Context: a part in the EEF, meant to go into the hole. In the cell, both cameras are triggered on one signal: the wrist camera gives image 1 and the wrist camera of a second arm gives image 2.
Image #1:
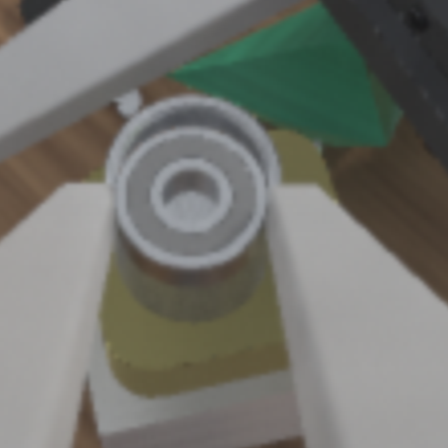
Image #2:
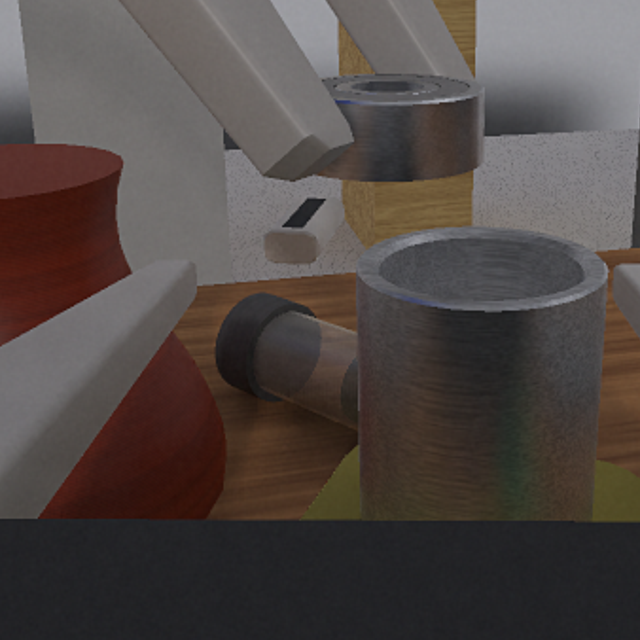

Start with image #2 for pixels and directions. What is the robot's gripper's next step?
Move the part 11 mm to the right and 7 mm toward the viewer. Then guide it straight in.
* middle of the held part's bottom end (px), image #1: (190, 217)
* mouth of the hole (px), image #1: (193, 171)
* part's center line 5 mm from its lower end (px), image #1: (191, 205)
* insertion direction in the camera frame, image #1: [-0.02, 0.44, 0.90]
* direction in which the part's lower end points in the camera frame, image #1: [-0.02, 0.44, 0.90]
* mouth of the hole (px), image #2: (481, 261)
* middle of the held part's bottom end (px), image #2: (387, 158)
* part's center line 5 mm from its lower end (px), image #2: (387, 118)
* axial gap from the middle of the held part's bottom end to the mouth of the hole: 11 mm
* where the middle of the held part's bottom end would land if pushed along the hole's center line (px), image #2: (388, 243)
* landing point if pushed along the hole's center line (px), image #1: (190, 243)
